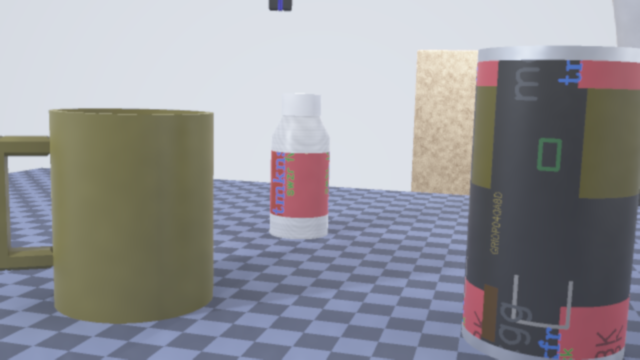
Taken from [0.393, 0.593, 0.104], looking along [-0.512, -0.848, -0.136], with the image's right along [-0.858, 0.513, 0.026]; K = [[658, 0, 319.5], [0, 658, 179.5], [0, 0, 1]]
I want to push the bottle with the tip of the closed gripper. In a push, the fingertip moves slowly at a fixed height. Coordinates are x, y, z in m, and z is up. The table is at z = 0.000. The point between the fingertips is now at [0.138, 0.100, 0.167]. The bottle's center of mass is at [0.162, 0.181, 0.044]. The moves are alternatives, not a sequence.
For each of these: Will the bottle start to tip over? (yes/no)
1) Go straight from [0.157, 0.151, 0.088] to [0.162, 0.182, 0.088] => yes
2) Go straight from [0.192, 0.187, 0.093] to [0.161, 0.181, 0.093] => yes
